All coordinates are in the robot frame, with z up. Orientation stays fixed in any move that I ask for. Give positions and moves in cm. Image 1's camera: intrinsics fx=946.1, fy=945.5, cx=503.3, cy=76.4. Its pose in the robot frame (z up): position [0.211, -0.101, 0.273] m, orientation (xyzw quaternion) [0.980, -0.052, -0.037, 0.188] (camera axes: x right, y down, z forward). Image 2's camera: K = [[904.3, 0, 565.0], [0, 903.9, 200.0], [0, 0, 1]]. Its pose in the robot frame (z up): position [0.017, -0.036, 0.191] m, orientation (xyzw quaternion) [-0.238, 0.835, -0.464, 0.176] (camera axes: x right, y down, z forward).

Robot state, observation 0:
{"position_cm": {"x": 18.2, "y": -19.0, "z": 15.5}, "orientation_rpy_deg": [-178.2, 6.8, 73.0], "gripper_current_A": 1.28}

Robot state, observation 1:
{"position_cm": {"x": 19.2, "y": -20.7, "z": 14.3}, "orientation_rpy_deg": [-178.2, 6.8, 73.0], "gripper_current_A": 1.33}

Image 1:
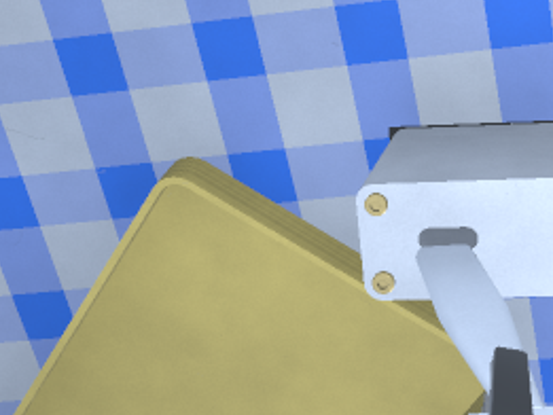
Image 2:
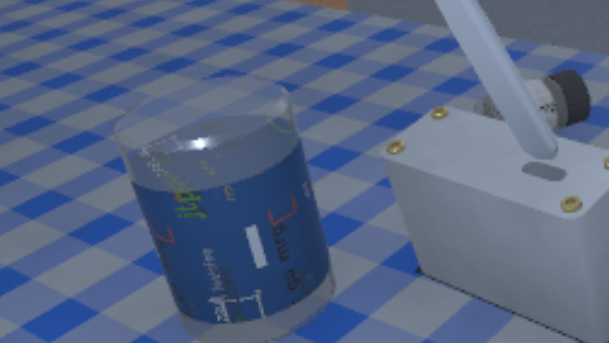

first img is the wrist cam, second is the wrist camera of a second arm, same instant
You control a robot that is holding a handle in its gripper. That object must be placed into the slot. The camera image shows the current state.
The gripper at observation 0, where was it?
{"x": 18.2, "y": -19.0, "z": 15.5}
